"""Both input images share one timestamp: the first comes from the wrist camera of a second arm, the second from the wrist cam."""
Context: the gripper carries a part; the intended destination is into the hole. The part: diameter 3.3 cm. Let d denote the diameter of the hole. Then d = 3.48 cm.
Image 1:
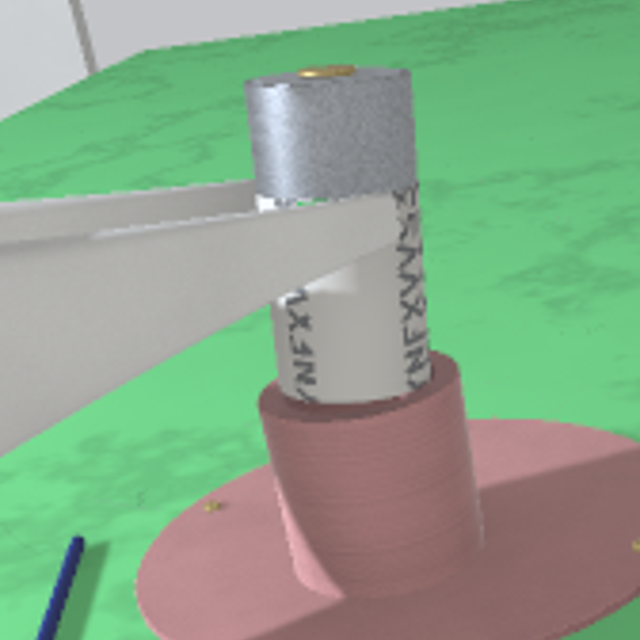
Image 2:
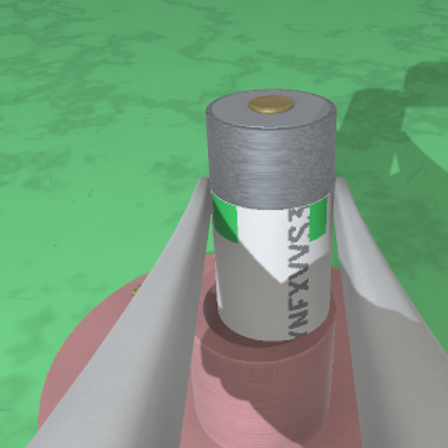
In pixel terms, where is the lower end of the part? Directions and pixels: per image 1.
(355, 381)
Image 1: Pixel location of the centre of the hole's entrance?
(357, 382)
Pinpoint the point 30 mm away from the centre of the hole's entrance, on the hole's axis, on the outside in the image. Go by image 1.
(331, 245)
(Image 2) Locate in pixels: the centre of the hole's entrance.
(260, 303)
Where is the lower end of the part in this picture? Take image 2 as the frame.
(273, 304)
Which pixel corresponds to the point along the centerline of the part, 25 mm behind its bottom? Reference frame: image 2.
(272, 231)
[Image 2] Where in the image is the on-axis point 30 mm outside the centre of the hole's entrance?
(259, 222)
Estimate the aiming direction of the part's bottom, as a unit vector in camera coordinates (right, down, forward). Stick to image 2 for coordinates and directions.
[0.01, 0.90, 0.43]
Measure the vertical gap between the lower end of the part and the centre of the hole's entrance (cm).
0.2
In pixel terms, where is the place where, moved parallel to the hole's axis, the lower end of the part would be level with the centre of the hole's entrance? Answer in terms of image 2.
(273, 309)
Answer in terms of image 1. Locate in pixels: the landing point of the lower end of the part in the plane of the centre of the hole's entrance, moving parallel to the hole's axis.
(356, 389)
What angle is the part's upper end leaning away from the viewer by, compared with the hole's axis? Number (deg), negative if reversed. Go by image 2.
6
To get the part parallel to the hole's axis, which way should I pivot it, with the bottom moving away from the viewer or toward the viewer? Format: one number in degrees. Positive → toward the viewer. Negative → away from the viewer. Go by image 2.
-6
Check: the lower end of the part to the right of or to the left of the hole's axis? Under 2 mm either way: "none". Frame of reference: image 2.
right
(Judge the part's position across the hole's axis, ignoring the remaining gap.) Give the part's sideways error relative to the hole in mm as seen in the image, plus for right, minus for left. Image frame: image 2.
+4 mm
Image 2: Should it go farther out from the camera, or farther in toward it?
Farther out from the camera, 2 mm.
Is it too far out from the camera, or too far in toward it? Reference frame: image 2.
Too far in toward the camera, 2 mm.
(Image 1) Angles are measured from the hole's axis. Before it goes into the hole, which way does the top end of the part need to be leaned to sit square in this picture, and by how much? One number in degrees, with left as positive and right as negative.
6°
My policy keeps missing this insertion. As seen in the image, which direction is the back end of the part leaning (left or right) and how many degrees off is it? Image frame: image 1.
Right, 6 degrees
